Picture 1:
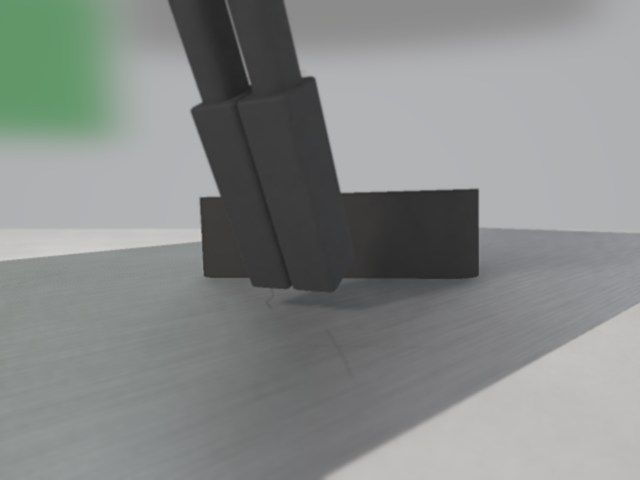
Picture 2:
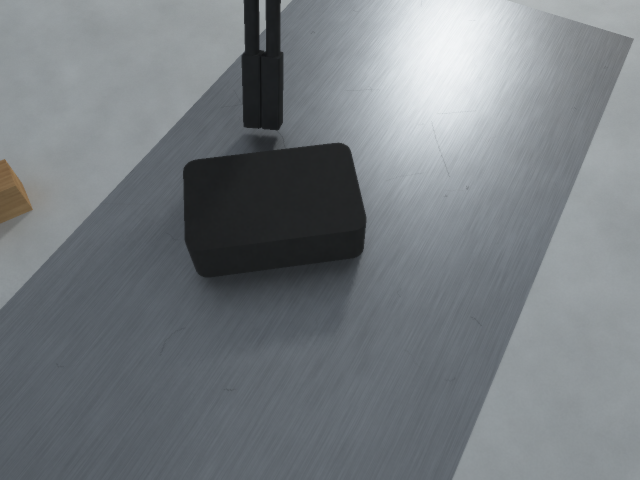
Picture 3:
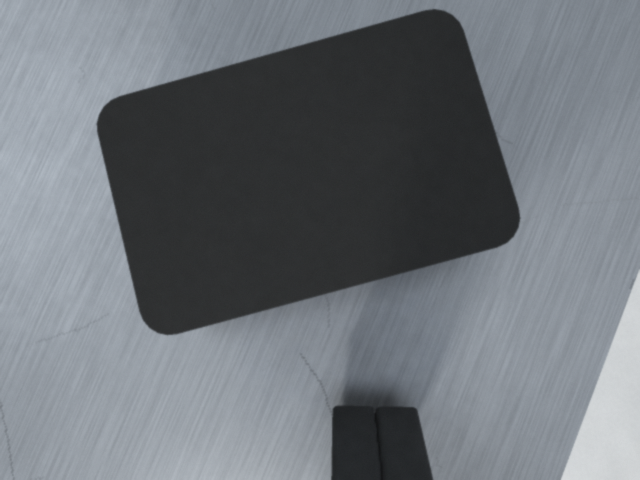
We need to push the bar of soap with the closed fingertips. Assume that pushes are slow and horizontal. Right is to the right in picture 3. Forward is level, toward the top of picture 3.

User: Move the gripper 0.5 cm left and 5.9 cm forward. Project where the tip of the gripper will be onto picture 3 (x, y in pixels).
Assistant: (353, 203)

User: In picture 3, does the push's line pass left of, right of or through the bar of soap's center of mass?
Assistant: Right of it

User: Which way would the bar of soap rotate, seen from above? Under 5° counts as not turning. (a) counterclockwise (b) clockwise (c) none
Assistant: a
